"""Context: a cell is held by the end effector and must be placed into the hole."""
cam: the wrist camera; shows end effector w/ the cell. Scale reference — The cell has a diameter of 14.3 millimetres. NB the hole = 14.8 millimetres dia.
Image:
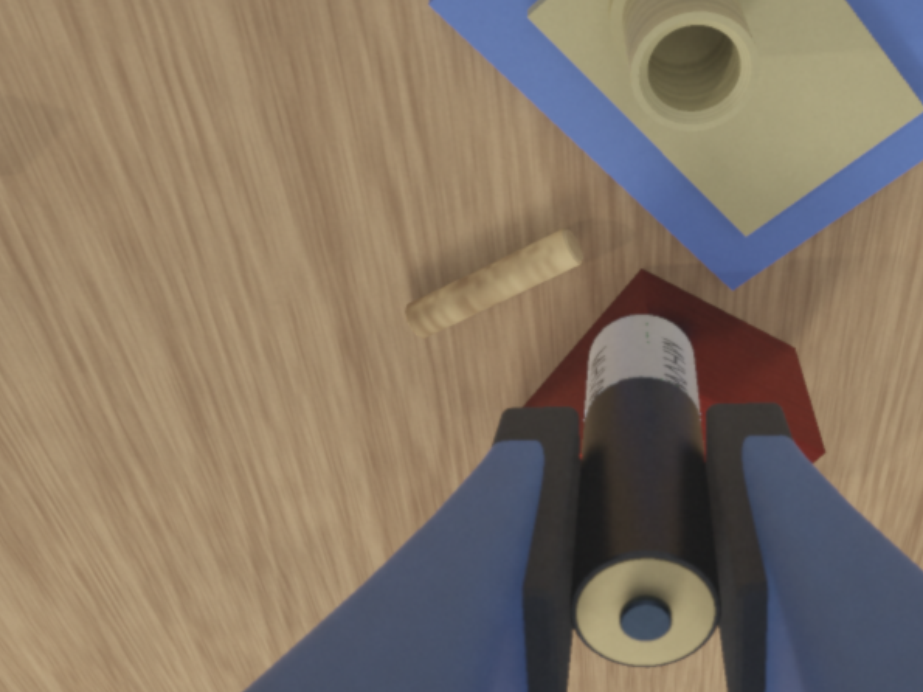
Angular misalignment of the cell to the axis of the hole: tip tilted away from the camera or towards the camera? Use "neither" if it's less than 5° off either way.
Away

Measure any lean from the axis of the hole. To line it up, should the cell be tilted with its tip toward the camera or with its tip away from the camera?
Tilt it 15.1° with its tip toward the camera.

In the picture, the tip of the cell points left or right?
right

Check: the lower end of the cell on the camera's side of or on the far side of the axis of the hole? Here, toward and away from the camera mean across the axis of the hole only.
Far side

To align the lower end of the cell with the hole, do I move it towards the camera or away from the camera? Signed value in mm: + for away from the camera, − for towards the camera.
-17.7

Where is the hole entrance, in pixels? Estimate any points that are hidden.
(695, 73)

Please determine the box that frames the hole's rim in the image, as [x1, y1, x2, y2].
[648, 29, 742, 115]

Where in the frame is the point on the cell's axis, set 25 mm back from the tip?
(643, 463)

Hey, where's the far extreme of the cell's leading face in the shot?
(650, 404)

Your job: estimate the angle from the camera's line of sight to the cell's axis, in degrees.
28.3

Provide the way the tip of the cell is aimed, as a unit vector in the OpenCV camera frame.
[-0.03, -0.45, 0.89]

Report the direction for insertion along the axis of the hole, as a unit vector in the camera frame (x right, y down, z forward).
[-0.11, -0.66, 0.74]

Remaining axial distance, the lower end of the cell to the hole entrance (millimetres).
43.3 mm

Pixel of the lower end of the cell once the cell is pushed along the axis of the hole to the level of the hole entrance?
(619, 186)

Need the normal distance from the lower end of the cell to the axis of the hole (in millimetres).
23.5
